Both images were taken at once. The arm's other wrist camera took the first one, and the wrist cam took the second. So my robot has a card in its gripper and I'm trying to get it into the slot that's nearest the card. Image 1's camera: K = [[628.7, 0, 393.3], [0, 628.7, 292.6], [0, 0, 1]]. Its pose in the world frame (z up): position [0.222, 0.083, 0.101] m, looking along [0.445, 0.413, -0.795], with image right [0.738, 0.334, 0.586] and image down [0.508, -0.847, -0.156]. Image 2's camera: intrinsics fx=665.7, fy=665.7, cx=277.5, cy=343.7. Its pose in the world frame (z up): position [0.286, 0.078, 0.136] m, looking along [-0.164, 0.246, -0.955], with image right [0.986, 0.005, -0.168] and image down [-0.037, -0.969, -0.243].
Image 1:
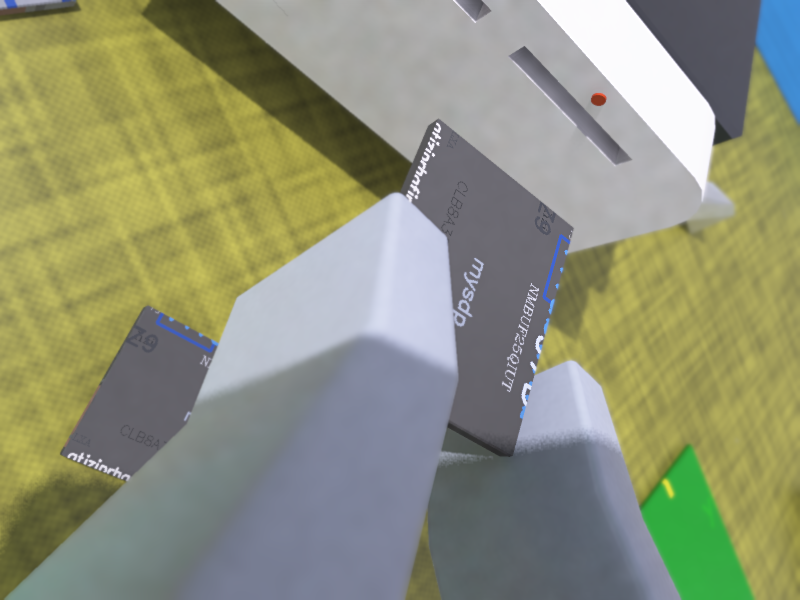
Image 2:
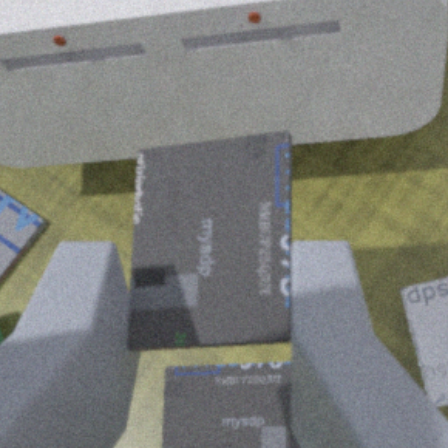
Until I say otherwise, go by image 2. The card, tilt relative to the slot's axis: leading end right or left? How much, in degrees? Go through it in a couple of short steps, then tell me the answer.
Leading end at (213, 143)
30 mm back along its center line: (207, 332)
If it were straight, that would be at (207, 332)
The difference has a component of 0.0 px right
At about 7.09 px/mm, that's 0.0 / 7.09 = 0.0 mm
Its back end leans asin(0.0 / 30) = 0° that way
Answer: 0°

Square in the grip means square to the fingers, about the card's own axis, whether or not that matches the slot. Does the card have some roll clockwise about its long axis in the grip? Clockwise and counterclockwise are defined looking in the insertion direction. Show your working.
Across its leading end, its midline runs from (141, 152) to (290, 133)
Square in the fingers, that would run from (135, 143) to (292, 142)
So it's rolled about 12° counterclockwise
Answer: No

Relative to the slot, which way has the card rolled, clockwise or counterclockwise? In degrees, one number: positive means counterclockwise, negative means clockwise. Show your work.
Across its leading end, its midline runs from (141, 152) to (290, 133)
Matched to the slot, that would run from (139, 149) to (291, 136)
So it's rolled about 4° counterclockwise
Answer: 4

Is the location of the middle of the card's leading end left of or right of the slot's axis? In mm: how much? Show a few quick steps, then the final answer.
Leading end at (213, 143), slot at (260, 36)
Gap along the axis ≈ 17.6 mm
Pushed straight in, it lands at (217, 43)
Its miss has a component of 42.9 px left
Scale that way ≈ 6.35 px/mm
Offset = 42.9 / 6.35 = 6.8 mm
Answer: Left, 6.8 mm

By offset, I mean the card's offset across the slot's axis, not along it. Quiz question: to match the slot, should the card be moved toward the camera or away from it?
Toward it

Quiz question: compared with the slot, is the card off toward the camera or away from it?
Away from it
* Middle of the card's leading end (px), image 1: (504, 178)
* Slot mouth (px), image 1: (573, 110)
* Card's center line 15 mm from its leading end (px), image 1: (471, 277)
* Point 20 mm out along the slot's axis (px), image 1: (539, 223)
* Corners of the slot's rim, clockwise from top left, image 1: (507, 56), (524, 45), (632, 159), (614, 166)
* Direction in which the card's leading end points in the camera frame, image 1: [0.33, -0.85, 0.41]
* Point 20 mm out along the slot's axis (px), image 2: (258, 150)
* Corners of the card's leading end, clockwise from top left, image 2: (138, 148), (289, 129), (292, 136), (143, 155)
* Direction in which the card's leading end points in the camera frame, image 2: [0.00, -0.97, 0.25]
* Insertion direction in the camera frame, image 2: [0.00, -0.97, 0.25]
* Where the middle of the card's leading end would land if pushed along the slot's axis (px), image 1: (538, 79)

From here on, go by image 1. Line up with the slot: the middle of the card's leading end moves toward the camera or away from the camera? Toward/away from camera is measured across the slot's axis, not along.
Away

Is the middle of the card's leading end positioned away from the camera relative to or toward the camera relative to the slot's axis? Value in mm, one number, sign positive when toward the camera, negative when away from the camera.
4.0
